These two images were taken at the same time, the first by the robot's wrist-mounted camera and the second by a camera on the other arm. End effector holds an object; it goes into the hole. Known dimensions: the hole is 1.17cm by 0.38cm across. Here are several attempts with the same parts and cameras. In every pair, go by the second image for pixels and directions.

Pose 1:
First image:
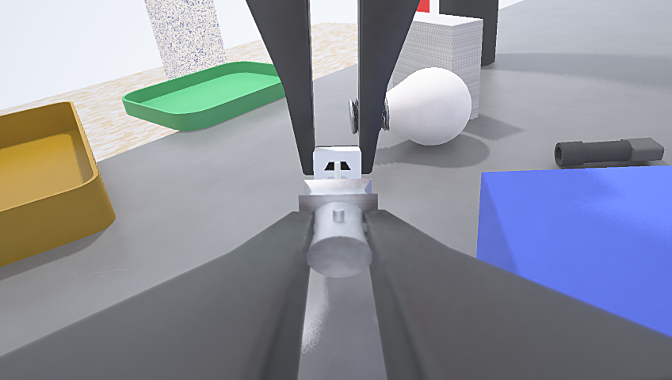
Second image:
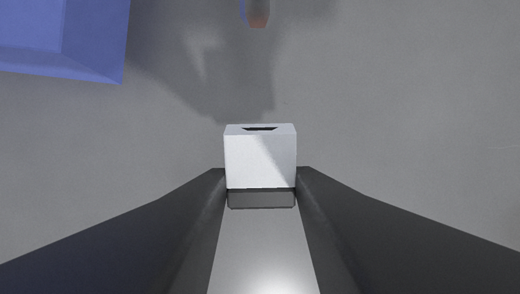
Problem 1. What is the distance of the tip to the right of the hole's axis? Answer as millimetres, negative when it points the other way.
0.0

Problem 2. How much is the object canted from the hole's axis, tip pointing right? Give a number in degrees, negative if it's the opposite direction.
0.0

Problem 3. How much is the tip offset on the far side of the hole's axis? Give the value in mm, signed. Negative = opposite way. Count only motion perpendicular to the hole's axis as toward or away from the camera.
0.0
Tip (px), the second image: (257, 28)
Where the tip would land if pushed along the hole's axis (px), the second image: (259, 128)
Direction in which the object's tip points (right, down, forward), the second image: [0.02, 0.95, 0.31]

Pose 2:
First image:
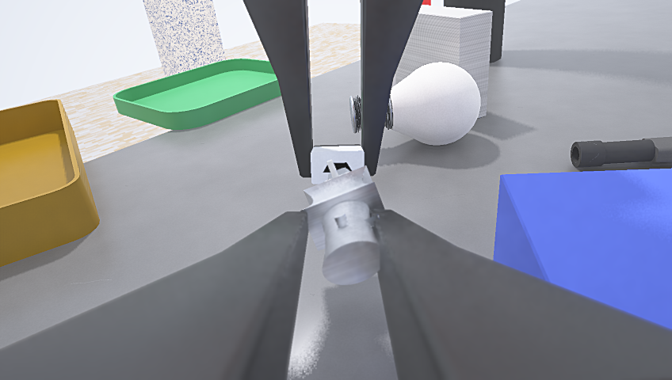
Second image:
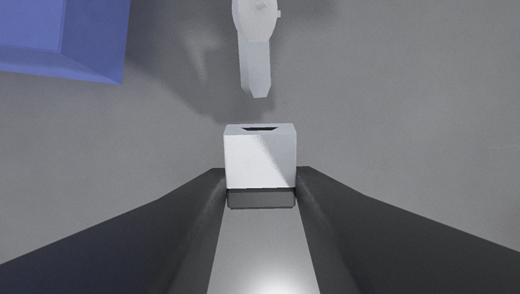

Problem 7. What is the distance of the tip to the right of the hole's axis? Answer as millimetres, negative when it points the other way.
0.0

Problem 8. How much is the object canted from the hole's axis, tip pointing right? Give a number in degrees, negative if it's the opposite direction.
1.9

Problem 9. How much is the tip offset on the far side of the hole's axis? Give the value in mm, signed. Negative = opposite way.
0.2
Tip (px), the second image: (259, 97)
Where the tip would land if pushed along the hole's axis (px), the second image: (259, 128)
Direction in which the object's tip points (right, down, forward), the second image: [0.05, 0.96, 0.26]

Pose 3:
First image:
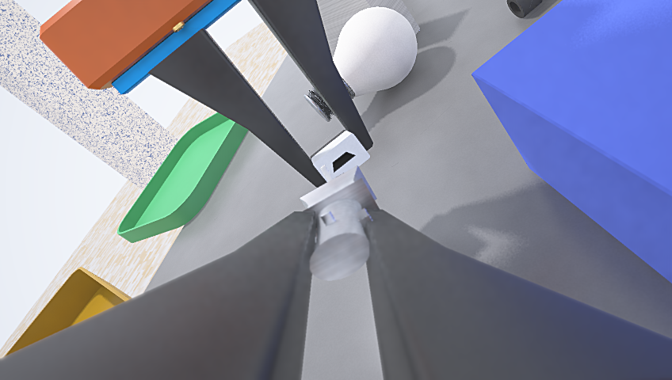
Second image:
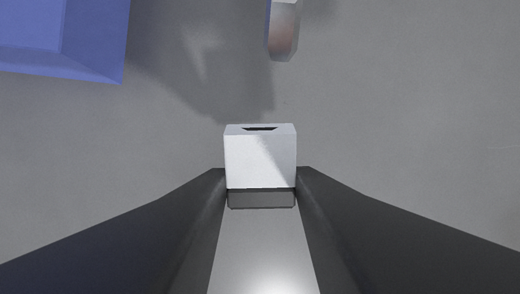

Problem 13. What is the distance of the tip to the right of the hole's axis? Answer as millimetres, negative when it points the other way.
5.6

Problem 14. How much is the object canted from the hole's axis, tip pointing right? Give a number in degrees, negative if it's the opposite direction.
-5.8

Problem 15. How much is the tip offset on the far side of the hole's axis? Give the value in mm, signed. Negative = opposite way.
0.6
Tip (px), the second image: (278, 61)
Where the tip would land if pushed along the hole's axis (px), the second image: (278, 128)
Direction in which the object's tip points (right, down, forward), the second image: [-0.08, 0.93, 0.37]
